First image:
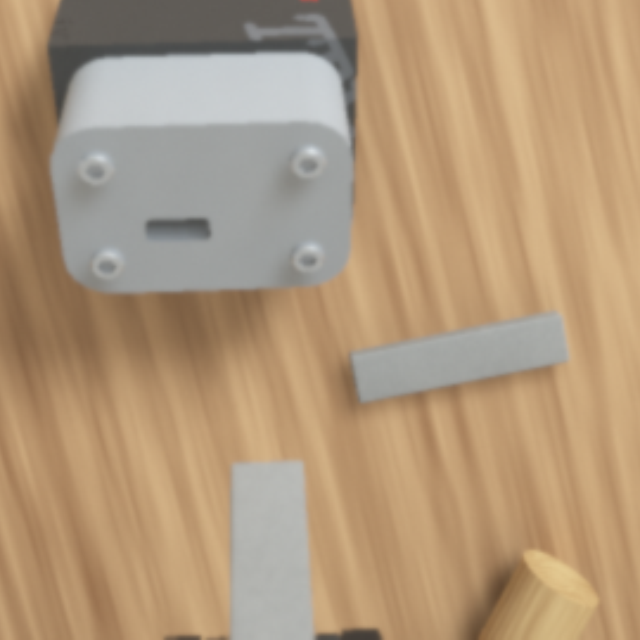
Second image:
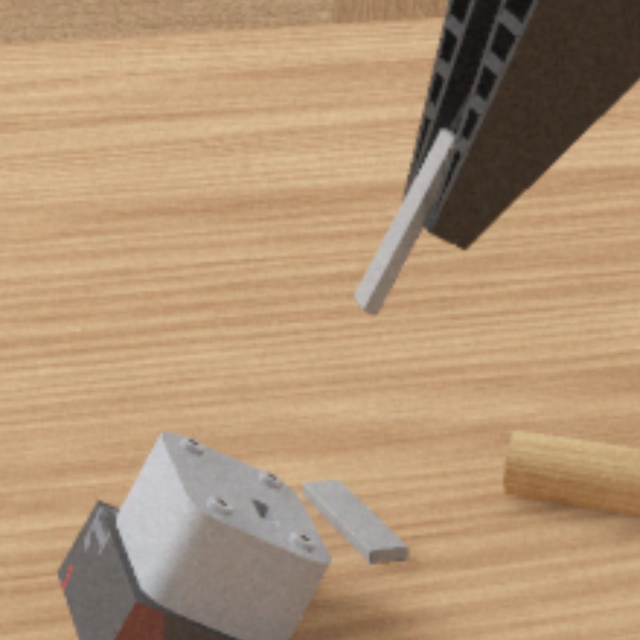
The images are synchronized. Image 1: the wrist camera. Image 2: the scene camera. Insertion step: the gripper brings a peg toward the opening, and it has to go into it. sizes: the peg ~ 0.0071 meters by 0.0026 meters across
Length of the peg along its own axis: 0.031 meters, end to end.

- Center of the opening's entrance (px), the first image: (177, 230)
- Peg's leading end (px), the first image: (267, 468)
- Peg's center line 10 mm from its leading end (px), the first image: (269, 558)
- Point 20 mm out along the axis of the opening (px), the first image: (168, 347)
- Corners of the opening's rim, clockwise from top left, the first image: (143, 219), (209, 217), (210, 240), (146, 242)
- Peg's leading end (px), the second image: (364, 307)
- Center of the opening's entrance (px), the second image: (264, 511)
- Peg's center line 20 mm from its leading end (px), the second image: (422, 197)
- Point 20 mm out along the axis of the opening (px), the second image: (323, 402)
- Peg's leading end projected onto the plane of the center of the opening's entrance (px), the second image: (264, 492)
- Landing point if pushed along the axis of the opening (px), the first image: (260, 242)

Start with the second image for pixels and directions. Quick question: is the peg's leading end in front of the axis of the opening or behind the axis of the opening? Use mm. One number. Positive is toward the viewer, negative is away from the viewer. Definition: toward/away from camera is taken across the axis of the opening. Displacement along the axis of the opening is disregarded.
-10.5

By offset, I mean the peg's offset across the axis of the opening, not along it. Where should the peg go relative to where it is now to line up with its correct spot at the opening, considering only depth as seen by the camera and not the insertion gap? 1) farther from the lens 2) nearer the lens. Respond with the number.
2

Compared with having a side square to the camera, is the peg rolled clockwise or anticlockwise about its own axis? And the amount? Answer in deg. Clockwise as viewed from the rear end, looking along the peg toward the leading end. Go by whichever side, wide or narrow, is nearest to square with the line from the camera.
Can't tell exactly from this view: probably between 5° clockwise and 26° anticlockwise. A closer look or another angle would help.

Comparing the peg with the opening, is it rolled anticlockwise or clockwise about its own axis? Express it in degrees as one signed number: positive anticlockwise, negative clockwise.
0

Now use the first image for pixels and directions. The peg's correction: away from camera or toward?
Toward the camera.

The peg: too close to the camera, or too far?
Too far
